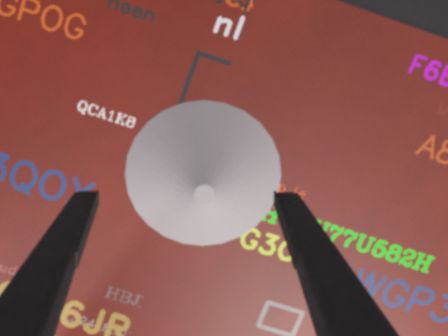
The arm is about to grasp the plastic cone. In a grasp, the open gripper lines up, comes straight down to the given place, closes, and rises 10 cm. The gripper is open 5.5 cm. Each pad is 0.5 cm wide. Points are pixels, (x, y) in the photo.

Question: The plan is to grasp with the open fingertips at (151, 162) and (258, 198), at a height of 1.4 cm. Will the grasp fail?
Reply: Yes
